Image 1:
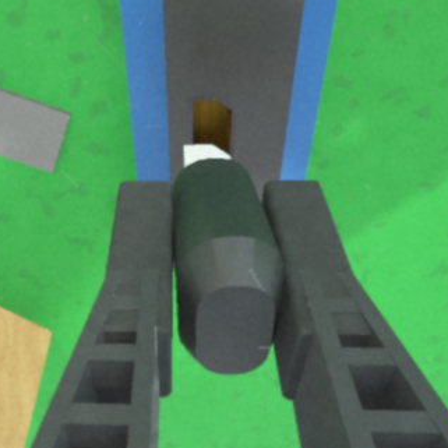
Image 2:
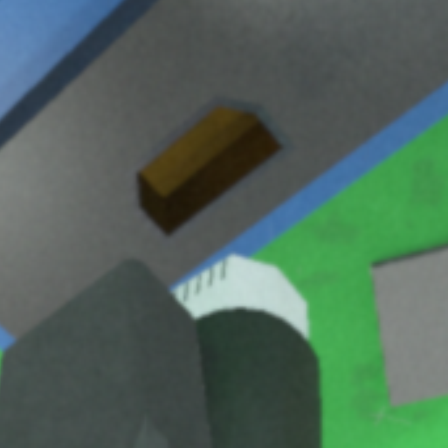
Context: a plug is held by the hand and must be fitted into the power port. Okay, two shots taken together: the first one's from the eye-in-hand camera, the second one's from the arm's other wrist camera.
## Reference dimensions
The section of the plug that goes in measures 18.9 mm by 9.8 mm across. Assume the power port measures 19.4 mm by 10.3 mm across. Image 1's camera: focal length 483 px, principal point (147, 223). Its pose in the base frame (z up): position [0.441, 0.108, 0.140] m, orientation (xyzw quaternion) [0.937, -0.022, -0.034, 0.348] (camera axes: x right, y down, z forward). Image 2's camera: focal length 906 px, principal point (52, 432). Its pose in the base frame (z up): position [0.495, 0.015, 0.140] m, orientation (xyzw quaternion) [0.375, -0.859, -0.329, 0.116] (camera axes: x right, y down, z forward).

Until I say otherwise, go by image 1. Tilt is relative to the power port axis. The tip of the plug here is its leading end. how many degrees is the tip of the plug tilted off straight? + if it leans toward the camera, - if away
-9°

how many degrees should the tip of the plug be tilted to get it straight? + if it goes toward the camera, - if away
+9°
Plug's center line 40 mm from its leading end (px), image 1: (228, 306)
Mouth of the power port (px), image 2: (200, 167)
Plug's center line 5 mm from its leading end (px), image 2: (205, 341)

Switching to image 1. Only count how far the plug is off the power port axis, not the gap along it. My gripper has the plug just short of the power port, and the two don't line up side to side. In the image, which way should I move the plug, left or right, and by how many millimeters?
Right, 2.4 mm

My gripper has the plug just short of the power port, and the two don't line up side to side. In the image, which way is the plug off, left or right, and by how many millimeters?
Left, 2.4 mm
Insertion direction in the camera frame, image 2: [0.05, -0.65, 0.76]
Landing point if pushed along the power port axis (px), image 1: (201, 122)
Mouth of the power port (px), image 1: (211, 133)
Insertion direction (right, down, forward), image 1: [0.05, -0.65, 0.76]
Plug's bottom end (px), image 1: (206, 184)
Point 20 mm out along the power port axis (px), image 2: (213, 242)

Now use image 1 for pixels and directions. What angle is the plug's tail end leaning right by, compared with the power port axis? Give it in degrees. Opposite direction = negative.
+3

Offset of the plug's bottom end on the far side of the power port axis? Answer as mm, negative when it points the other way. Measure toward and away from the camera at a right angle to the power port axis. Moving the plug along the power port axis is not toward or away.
-3.8

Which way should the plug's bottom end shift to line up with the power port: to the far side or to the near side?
Far side
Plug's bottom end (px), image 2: (208, 313)
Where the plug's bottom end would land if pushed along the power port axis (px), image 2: (191, 198)

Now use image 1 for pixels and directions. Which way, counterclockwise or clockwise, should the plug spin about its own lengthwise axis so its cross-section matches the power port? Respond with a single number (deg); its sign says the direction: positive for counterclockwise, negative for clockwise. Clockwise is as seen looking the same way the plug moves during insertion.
+1
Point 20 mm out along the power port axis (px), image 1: (216, 176)
